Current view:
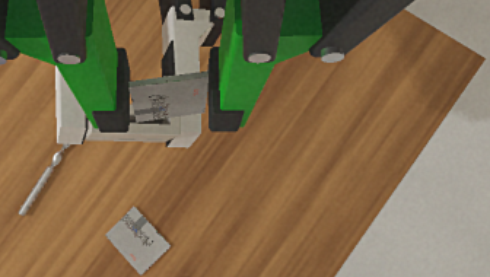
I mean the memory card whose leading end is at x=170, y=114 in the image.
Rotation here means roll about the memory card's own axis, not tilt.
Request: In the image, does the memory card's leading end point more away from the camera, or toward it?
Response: Away
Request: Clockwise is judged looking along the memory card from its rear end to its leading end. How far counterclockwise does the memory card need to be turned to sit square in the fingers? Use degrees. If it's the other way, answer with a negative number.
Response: -8
